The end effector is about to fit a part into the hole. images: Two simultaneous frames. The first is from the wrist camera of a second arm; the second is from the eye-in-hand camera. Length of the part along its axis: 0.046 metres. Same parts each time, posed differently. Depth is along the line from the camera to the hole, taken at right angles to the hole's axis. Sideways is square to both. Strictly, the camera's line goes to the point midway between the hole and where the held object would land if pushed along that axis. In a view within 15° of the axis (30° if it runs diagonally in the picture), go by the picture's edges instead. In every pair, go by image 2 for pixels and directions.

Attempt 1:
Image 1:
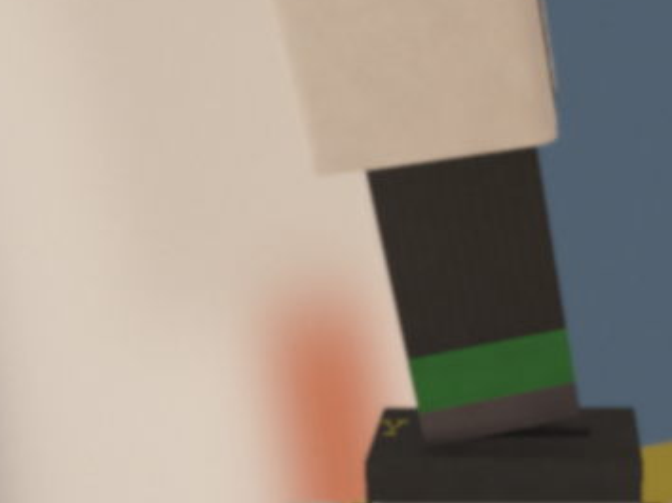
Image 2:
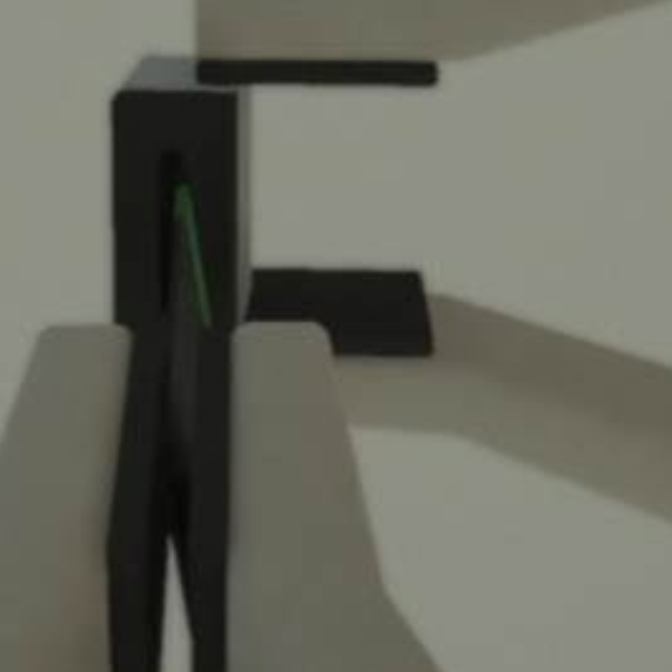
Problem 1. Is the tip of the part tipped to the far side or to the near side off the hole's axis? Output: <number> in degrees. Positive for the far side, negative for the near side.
-6
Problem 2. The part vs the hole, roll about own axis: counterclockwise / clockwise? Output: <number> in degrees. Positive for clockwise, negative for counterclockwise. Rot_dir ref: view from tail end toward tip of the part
-8
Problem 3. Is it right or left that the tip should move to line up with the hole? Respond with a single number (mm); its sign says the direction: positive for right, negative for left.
-3
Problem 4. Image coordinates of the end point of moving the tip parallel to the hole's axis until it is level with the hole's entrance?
[197, 235]

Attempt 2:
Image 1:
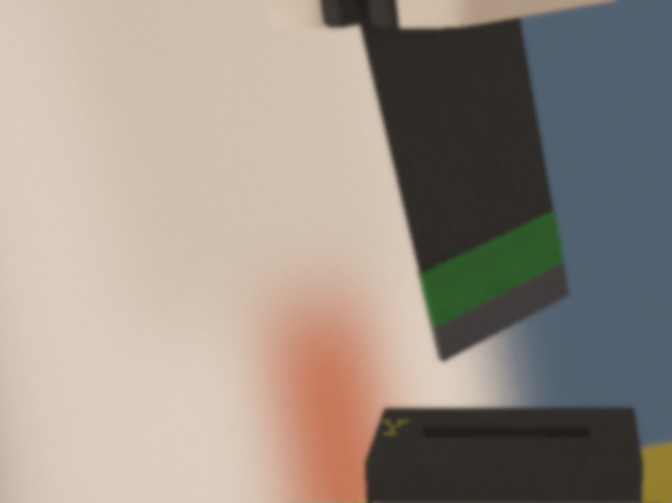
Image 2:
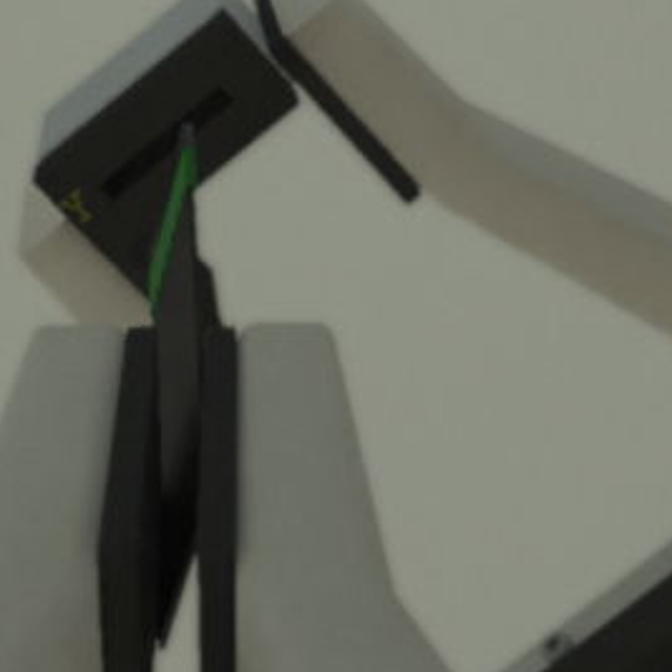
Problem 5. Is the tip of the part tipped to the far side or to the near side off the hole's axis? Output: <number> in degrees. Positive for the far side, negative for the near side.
-14
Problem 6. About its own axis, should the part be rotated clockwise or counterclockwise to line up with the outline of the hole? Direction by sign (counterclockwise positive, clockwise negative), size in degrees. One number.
-37
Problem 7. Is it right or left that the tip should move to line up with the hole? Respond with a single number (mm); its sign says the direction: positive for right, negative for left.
0
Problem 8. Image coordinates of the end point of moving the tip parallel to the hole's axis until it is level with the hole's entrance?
[168, 145]

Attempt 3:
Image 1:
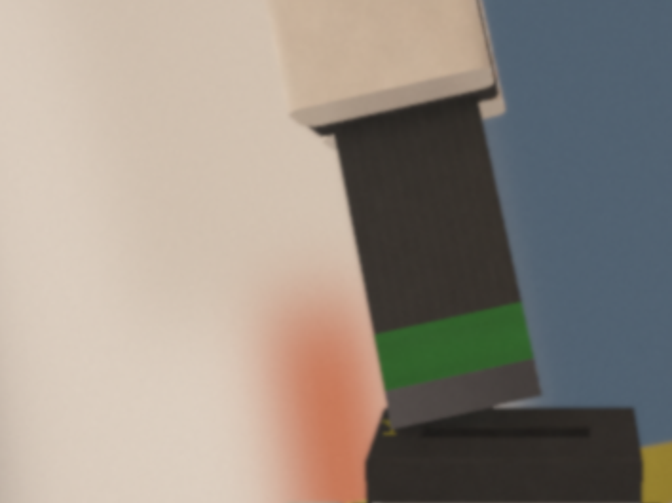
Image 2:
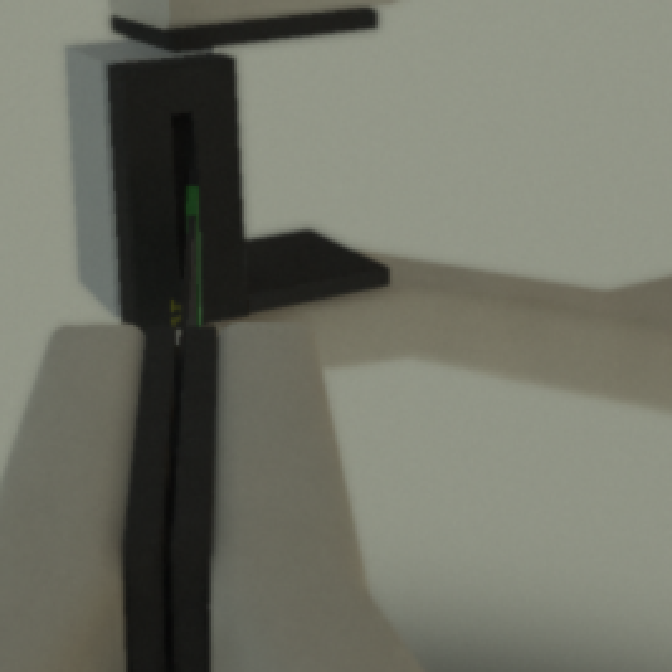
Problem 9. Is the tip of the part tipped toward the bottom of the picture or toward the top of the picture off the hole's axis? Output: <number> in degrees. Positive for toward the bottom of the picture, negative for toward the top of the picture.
-14
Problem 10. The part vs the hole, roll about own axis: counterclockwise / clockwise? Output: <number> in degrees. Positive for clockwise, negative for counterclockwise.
0
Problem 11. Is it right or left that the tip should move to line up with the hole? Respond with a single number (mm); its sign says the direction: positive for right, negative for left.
0
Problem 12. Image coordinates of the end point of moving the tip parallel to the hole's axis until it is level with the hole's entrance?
[189, 235]
